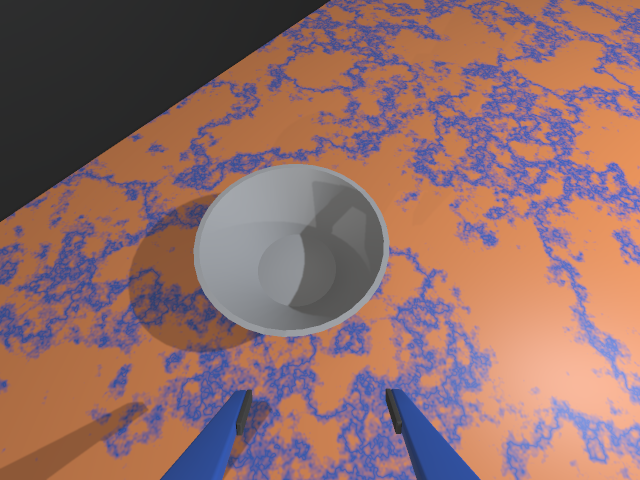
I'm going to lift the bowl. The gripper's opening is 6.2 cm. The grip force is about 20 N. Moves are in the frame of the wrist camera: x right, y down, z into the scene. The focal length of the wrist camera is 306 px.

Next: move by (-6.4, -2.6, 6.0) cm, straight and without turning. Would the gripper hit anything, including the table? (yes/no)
yes

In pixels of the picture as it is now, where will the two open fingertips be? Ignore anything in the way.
(176, 309) and (270, 309)
